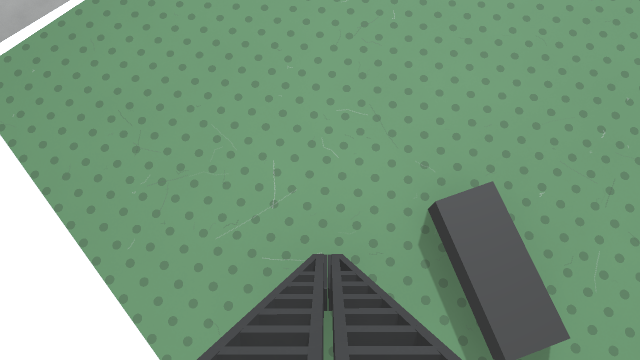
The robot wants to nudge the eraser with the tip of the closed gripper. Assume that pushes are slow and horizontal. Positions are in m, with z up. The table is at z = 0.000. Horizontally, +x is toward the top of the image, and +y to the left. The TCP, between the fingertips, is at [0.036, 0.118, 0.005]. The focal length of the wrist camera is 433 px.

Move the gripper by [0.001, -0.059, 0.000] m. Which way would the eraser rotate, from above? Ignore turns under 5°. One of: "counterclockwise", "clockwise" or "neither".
clockwise

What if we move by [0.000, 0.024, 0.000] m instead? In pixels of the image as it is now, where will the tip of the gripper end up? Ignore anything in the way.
[264, 264]

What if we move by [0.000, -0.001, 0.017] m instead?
[330, 258]
